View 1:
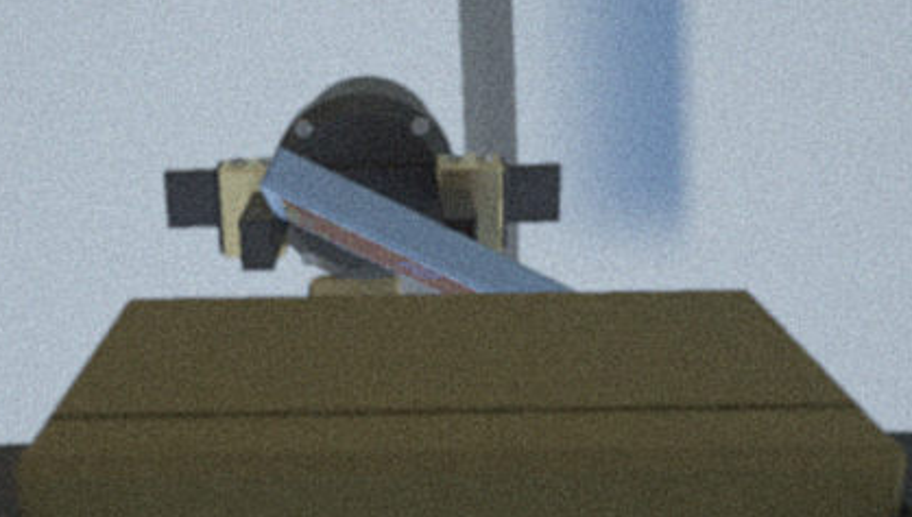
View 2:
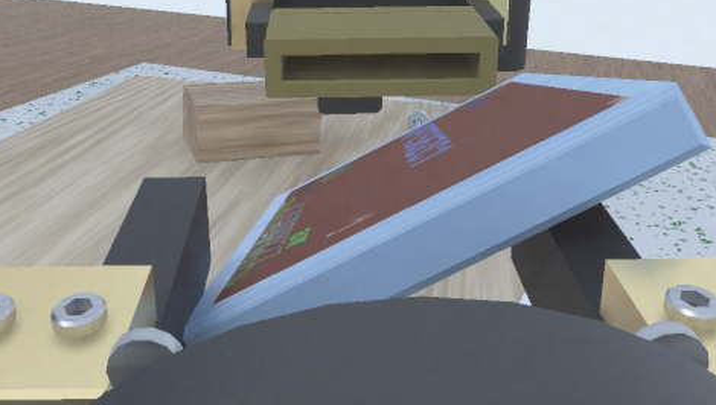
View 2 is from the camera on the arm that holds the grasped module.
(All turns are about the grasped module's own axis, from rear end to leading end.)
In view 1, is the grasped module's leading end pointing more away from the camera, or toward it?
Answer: toward

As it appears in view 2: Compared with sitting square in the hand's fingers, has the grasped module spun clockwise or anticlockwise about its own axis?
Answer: anticlockwise

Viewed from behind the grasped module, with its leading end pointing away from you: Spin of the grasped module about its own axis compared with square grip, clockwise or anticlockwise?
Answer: anticlockwise
